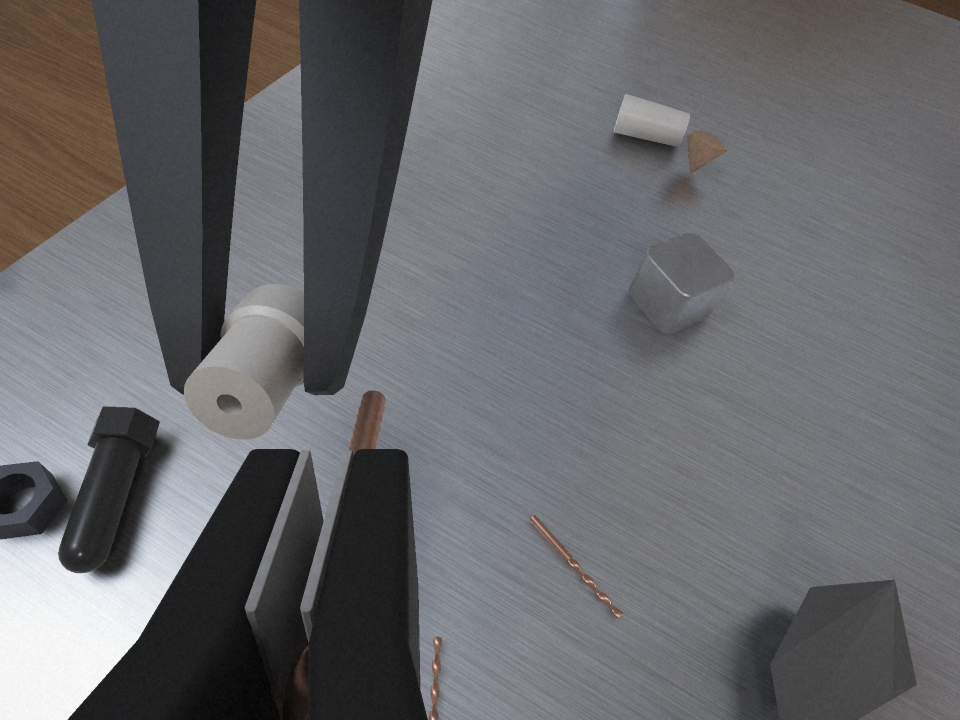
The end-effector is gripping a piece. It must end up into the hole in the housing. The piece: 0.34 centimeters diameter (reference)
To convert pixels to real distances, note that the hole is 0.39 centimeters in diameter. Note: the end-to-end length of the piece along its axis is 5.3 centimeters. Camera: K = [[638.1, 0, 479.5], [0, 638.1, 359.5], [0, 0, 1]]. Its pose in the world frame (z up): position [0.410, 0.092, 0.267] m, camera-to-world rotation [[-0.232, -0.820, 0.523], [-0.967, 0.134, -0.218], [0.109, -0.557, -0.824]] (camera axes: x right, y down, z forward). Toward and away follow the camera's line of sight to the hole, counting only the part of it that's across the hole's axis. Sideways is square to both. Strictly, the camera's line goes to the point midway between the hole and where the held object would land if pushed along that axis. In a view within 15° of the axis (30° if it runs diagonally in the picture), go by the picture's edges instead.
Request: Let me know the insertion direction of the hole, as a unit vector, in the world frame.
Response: [0.86, -0.37, -0.35]
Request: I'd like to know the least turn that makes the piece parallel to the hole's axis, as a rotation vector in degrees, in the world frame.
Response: [-3, -2, -6]
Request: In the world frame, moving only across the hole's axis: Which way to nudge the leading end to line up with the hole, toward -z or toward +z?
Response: -z
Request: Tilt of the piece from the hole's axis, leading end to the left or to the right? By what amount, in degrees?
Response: 5° left
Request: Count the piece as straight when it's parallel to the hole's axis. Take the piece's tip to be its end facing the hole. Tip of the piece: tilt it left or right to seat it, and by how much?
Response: Right by 5°
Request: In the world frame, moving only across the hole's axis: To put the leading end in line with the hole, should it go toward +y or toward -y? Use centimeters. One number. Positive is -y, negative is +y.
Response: -2.13
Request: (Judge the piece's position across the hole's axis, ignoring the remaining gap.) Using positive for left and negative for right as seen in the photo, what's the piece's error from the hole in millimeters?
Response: -17.6 mm
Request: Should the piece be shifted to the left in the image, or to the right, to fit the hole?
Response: It should be shifted to the left.
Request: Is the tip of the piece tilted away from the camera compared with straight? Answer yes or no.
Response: yes
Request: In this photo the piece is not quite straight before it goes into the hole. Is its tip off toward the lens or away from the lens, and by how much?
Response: Away from the lens, 5°
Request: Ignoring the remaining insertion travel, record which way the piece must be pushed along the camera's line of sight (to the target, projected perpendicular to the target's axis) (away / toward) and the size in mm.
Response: Away, 15.3 mm
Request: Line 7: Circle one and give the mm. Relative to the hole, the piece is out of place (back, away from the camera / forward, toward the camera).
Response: Forward, toward the camera, 15.3 mm
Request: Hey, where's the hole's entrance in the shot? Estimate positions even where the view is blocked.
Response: (229, 404)
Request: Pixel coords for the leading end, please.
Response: (374, 398)
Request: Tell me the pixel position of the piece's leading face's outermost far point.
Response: (369, 407)
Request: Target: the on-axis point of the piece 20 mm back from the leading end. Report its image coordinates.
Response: (350, 500)
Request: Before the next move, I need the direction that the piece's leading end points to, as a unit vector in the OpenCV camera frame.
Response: [0.00, -0.54, 0.84]
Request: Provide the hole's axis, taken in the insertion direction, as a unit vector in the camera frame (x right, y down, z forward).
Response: [0.12, -0.56, 0.82]
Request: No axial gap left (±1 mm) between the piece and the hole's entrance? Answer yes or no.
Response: yes
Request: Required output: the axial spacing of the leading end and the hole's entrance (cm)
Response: 0.08
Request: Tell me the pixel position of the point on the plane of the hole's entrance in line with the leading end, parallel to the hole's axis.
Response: (375, 395)
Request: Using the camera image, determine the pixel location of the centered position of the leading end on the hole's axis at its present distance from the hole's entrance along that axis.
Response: (226, 408)
